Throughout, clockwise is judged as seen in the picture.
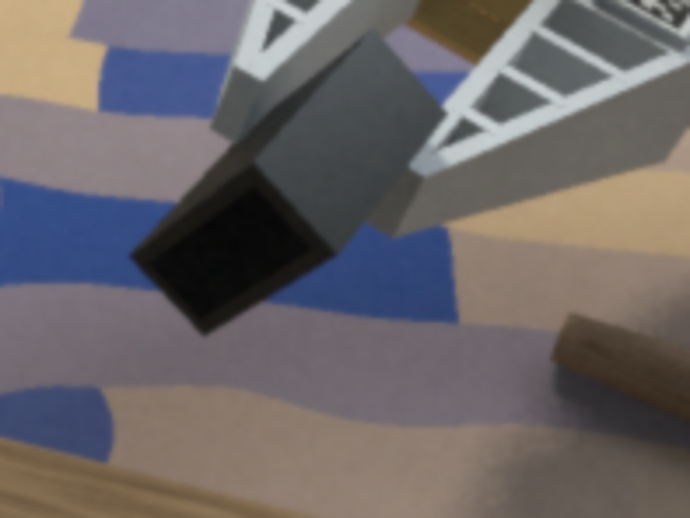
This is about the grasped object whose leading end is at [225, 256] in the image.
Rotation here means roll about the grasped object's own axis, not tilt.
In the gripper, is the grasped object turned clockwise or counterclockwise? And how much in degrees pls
24 deg clockwise
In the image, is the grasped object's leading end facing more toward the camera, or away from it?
Toward
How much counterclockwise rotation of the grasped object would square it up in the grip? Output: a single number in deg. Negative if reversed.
+24
